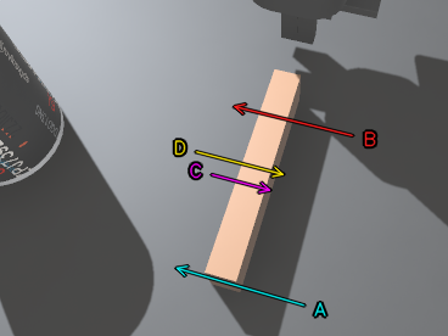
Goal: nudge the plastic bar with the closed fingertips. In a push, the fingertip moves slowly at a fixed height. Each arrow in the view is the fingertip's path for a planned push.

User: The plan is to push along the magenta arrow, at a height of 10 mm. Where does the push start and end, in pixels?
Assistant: From [211, 174] to [269, 190]

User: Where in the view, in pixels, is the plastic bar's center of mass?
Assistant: [258, 174]

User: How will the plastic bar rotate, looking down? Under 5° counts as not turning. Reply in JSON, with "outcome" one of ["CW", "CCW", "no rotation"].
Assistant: {"outcome": "CCW"}
